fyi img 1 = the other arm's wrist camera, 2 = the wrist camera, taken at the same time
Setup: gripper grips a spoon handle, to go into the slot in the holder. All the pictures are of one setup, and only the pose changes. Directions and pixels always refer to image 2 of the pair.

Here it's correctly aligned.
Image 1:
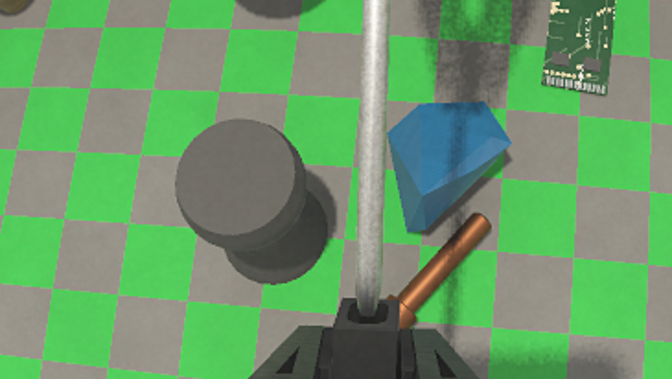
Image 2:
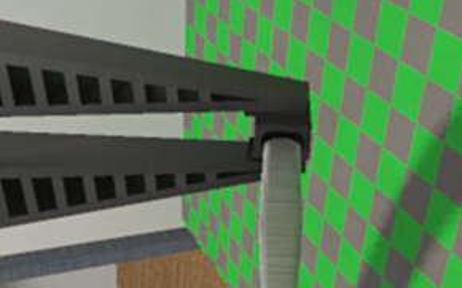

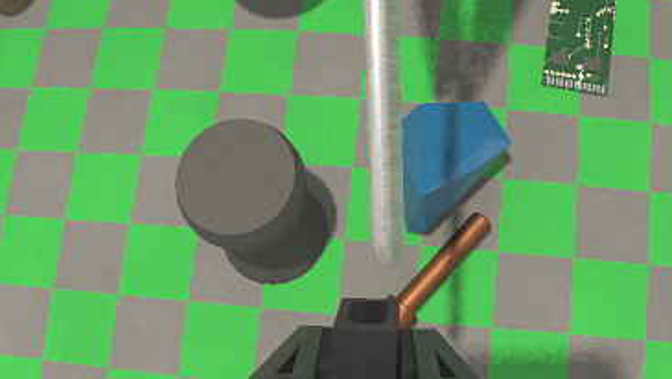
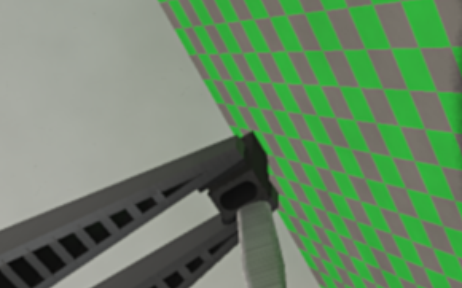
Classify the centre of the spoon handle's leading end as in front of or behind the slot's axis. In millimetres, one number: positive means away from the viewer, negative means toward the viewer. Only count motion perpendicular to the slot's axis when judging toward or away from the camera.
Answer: 1
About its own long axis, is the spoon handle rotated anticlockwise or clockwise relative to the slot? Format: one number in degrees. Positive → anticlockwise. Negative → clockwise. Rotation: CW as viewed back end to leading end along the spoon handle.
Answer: -14
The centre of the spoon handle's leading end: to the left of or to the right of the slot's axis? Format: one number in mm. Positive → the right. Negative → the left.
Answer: 5
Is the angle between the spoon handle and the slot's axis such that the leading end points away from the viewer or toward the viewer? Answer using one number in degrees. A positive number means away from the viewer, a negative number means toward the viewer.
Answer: 6
